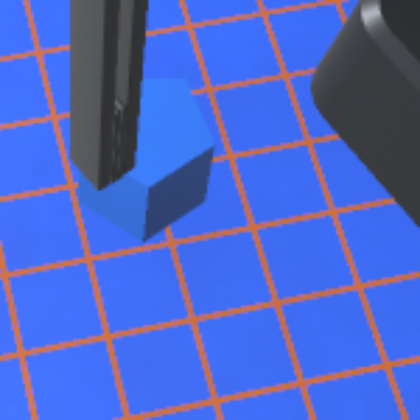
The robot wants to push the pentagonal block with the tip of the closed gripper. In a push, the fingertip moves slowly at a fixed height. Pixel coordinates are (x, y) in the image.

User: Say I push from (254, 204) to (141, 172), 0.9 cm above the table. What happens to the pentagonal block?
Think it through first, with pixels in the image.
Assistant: In the image, it goes mostly left.
The center of mass is at (143, 155). Projected to the push's height, it's at (142, 173).
The push's line passes through the center of mass.
Pushing left, through the center of mass, slides it with almost no turn.
Answer: It slides along with almost no turn.
